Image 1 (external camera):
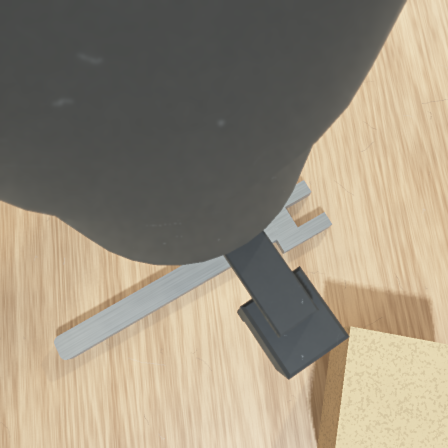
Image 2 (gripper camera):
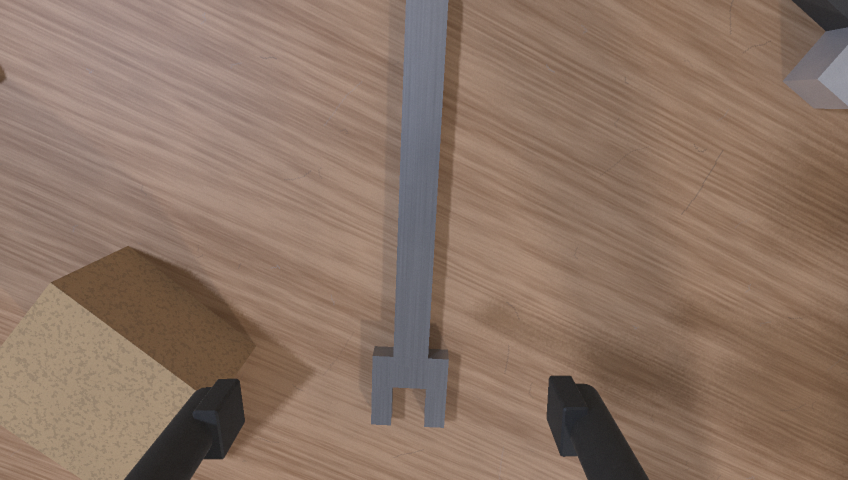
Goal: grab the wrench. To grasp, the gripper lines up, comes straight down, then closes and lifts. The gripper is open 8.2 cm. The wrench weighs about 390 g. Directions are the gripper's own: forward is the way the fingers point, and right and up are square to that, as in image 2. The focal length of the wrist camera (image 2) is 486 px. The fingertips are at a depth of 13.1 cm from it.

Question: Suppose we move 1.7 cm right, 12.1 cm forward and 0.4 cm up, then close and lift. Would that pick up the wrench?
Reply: Yes.
